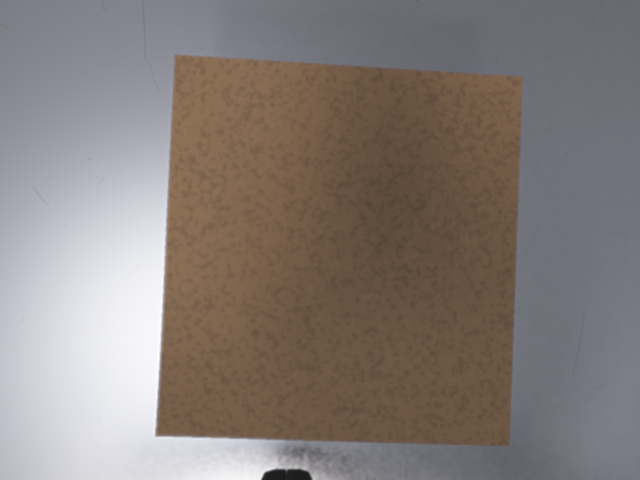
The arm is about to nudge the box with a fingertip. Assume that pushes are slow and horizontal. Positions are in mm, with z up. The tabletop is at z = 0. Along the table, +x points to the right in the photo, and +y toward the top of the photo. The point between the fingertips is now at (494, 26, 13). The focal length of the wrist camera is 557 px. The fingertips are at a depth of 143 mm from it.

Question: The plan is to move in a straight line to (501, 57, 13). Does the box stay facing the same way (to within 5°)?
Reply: Yes.

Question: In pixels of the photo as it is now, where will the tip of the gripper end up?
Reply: (310, 352)

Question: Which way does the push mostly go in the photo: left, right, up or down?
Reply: up

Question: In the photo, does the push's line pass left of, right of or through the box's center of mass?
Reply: Through it

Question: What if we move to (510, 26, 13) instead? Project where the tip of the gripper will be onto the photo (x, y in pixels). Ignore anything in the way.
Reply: (346, 475)

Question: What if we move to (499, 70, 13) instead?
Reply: (304, 303)

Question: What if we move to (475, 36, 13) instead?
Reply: (211, 439)
